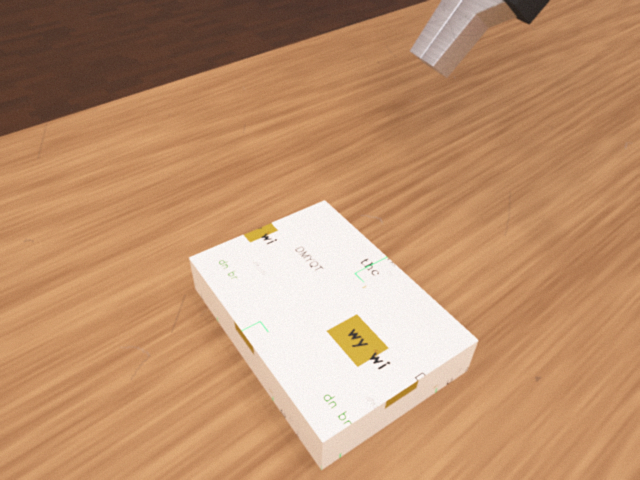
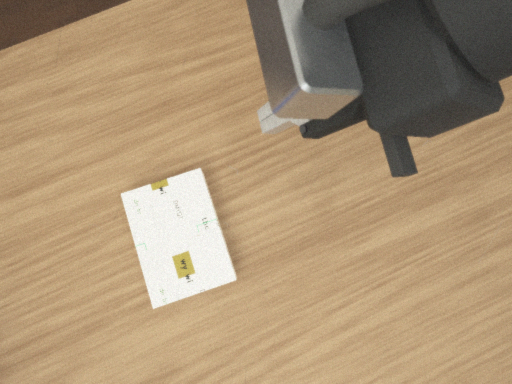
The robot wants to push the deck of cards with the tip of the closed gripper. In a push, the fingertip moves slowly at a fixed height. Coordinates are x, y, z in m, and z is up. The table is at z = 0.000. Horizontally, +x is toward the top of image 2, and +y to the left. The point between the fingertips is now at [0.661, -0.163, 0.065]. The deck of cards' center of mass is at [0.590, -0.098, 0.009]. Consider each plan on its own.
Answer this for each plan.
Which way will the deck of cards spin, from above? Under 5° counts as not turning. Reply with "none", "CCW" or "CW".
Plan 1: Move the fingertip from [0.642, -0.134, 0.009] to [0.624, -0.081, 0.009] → CCW
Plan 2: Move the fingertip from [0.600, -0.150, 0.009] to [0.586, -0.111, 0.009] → CW
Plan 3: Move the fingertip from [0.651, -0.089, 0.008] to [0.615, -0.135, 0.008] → CW
